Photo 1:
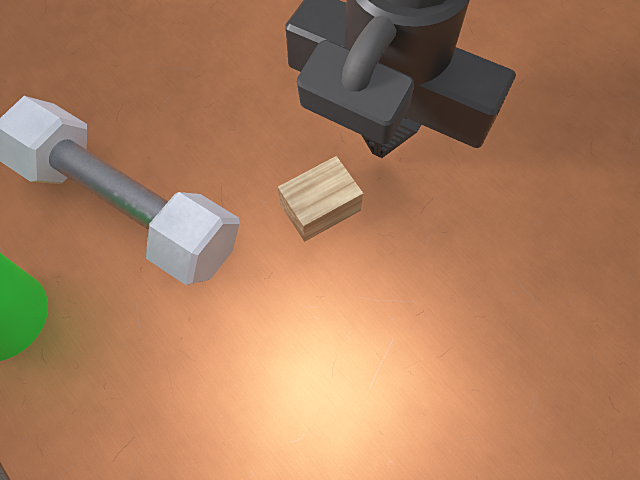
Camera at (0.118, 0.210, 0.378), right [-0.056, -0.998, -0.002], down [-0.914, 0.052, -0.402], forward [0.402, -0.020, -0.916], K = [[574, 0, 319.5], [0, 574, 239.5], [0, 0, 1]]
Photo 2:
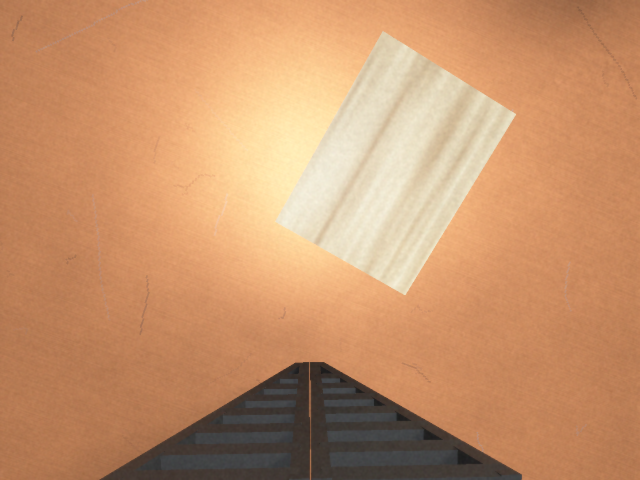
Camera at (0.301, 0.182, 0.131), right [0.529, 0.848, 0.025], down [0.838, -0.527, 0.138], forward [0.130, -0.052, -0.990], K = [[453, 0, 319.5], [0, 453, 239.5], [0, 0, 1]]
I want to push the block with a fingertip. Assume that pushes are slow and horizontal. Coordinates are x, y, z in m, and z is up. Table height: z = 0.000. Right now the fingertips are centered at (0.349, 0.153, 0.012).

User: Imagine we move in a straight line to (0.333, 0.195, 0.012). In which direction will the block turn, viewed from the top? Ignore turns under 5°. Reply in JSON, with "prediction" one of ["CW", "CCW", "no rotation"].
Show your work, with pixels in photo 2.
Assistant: The push goes from (309, 381) to (410, 254).
In photo 2, it goes mostly up.
The center of mass is at (384, 169).
The push's line passes right of the center of mass.
Pushing up, right of the center of mass, turns it counterclockwise.
Answer: {"prediction": "CCW"}

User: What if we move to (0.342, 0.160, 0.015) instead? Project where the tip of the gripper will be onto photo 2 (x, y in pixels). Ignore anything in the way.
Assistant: (321, 352)

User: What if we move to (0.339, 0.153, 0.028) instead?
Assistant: (288, 380)

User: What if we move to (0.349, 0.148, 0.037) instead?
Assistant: (293, 445)
